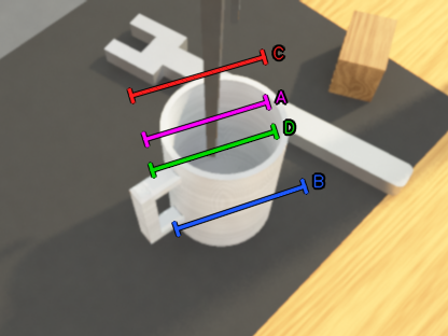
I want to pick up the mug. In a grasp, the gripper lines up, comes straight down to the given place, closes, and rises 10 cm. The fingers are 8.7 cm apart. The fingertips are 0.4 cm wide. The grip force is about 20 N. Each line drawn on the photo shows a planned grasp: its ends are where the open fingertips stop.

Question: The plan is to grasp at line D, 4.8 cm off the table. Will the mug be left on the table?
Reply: No
